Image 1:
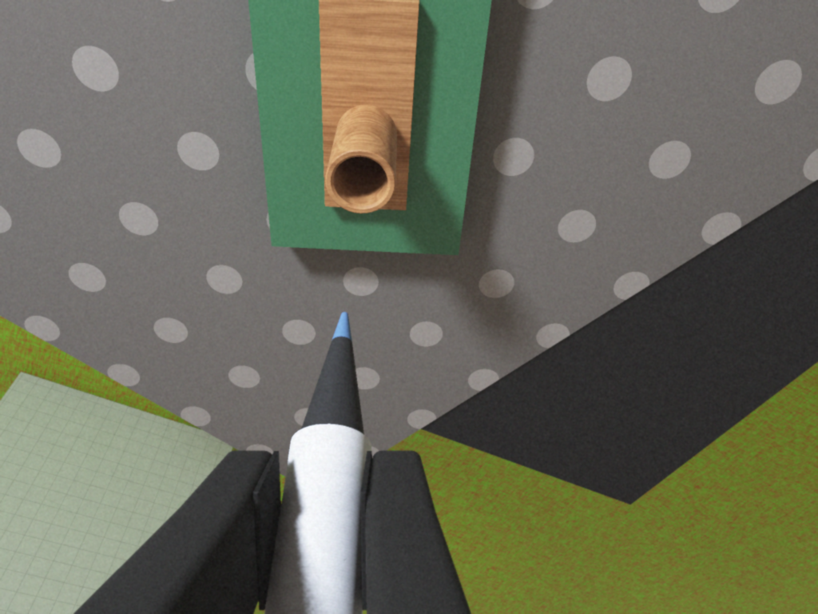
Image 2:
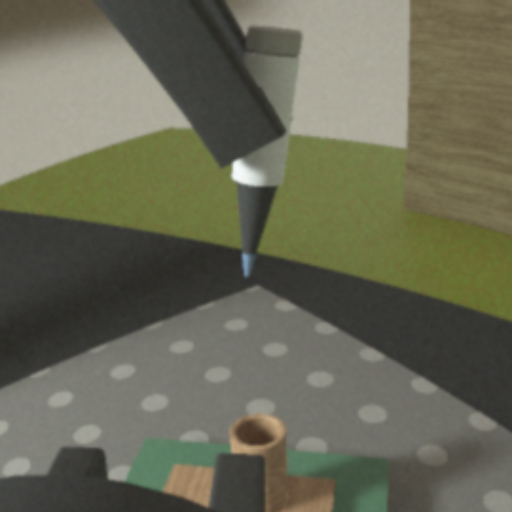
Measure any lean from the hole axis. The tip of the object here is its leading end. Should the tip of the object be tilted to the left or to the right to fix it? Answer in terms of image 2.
The tip should be tilted to the right.

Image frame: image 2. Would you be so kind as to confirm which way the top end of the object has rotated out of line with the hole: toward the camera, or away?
Toward
